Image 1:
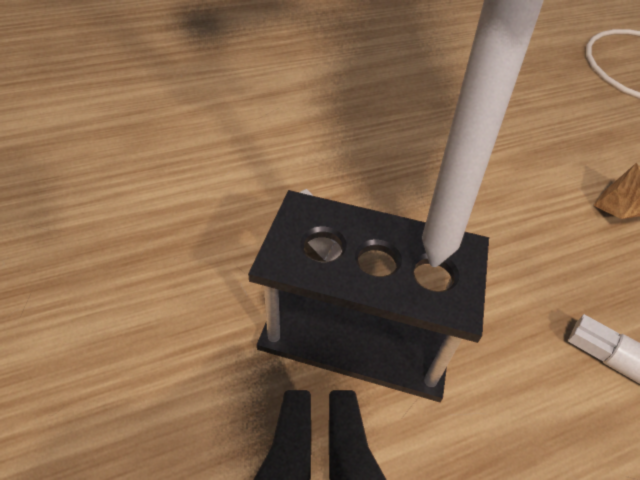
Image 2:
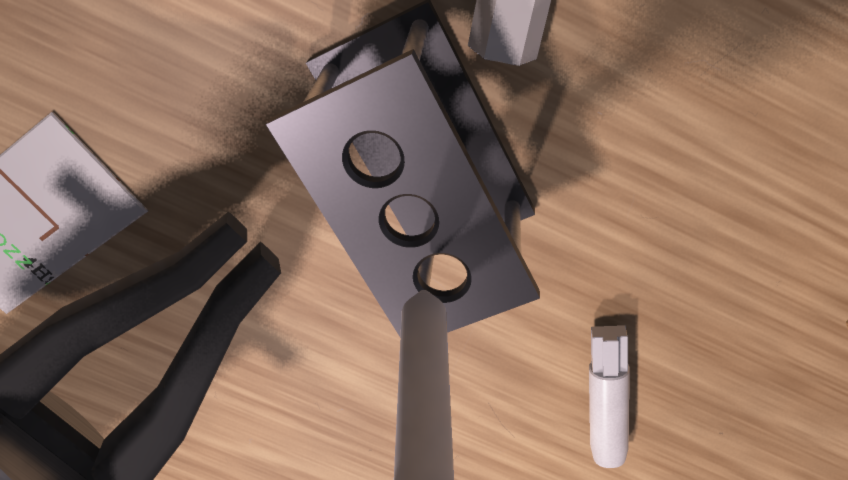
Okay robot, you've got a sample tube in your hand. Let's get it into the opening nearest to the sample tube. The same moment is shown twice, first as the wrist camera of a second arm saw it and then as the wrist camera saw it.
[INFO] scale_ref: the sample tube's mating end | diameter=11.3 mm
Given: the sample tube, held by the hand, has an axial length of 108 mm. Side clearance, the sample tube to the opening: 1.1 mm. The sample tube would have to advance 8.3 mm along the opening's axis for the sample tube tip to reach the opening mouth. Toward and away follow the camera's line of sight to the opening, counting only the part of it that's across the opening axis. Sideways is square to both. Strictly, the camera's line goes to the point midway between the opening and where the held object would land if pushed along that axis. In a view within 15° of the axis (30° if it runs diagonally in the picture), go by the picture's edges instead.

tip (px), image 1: (433, 263)
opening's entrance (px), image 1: (435, 271)
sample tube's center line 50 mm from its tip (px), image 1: (477, 120)
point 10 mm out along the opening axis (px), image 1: (442, 253)
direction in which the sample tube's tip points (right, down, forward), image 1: [-0.04, 0.73, 0.68]
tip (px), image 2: (423, 294)
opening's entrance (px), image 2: (442, 278)
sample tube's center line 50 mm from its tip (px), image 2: (423, 409)
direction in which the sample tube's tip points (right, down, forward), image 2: [0.00, -0.42, 0.91]
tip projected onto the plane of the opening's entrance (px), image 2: (426, 277)
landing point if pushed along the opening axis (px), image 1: (428, 279)

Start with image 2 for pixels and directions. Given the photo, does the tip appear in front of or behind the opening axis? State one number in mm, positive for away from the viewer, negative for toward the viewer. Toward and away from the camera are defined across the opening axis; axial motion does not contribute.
0

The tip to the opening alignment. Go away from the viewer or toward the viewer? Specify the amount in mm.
0 mm

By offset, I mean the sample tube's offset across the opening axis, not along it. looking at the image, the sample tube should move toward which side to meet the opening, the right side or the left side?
the right side

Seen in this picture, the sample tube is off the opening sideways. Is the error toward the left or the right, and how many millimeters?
Toward the left, 4 mm

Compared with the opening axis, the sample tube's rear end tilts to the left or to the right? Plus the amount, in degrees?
right, 4°

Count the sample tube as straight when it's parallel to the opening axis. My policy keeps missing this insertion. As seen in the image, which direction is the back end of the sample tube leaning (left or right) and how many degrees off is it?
Right, 4 degrees

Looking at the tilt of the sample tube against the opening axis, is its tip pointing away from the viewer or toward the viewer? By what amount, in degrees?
away, 5°
